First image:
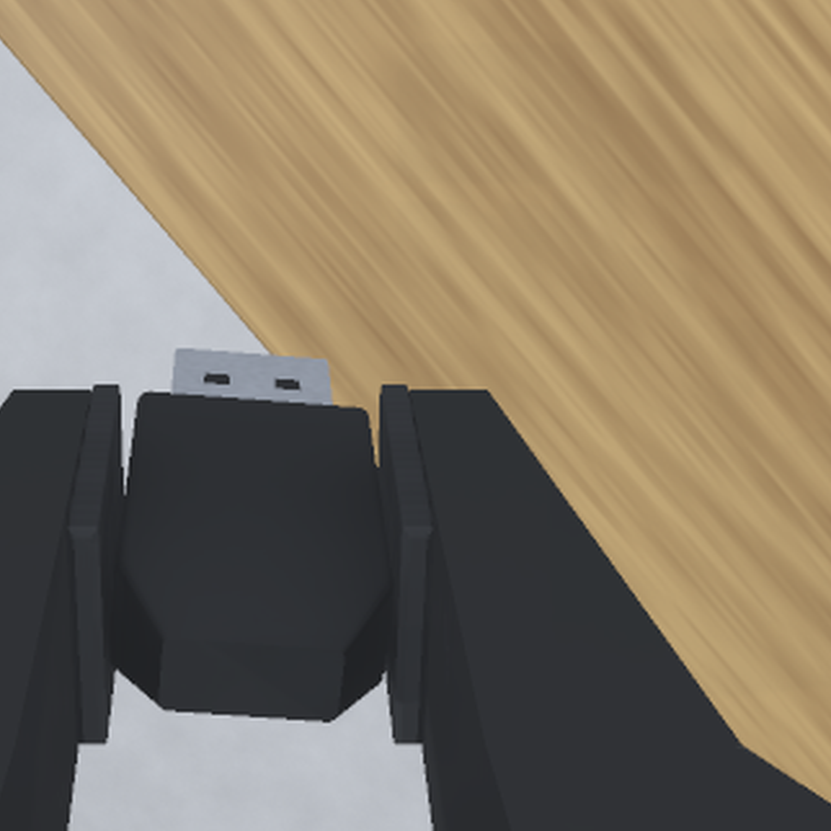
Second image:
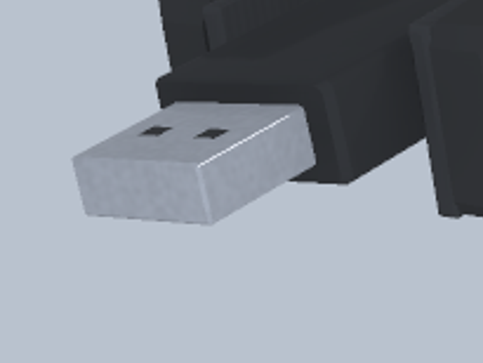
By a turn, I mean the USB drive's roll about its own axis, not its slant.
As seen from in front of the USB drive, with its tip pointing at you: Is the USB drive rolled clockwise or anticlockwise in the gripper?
anticlockwise
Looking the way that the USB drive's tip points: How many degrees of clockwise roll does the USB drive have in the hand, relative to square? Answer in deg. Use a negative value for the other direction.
5
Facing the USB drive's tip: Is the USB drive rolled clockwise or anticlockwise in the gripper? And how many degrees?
anticlockwise, 5°
